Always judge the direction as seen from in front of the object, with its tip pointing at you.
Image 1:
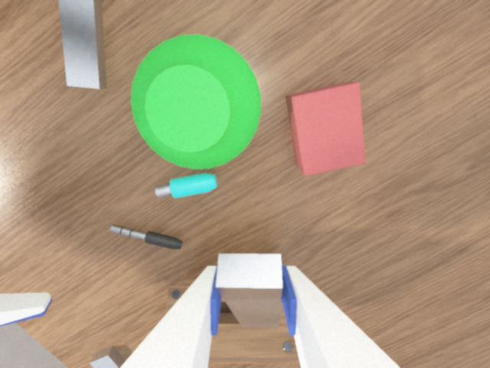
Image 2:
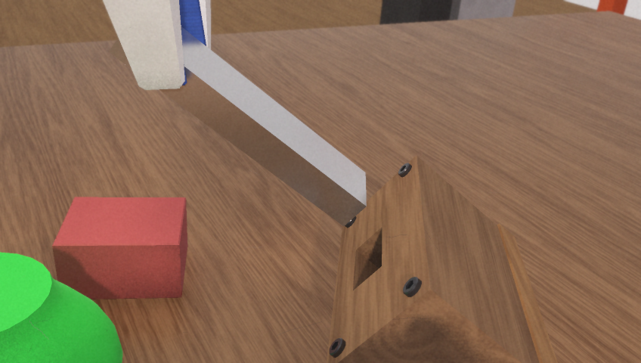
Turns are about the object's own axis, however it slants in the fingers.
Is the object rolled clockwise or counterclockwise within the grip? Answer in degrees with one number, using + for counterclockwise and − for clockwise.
2
